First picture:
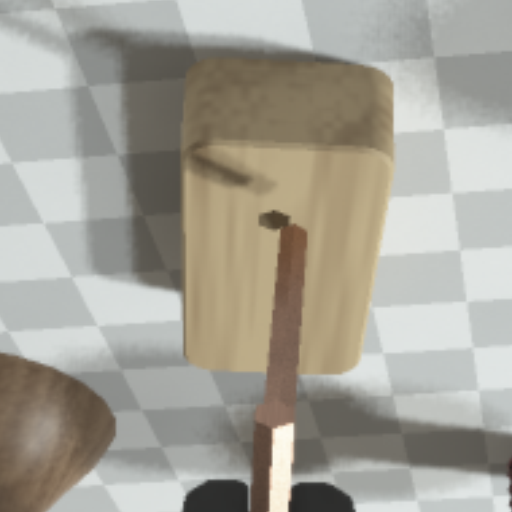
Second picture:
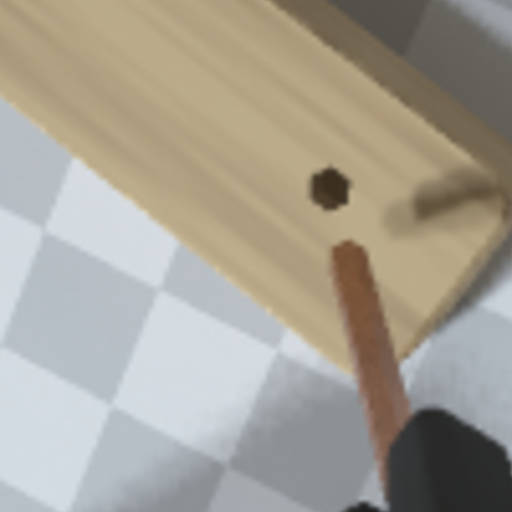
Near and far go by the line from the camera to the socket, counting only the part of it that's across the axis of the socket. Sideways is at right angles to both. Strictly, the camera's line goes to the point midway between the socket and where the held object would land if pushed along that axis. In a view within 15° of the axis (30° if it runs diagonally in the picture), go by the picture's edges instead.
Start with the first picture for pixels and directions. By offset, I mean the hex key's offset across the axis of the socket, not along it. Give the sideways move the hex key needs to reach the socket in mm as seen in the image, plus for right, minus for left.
-2.2 mm

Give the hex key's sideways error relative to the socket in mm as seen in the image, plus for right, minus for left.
+2.2 mm

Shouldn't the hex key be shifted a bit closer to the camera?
No

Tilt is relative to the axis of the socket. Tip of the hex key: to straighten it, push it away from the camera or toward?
Toward

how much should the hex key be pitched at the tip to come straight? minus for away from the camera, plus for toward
+24°

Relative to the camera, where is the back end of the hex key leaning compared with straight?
Toward the camera

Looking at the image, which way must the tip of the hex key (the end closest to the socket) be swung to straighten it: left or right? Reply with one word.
left
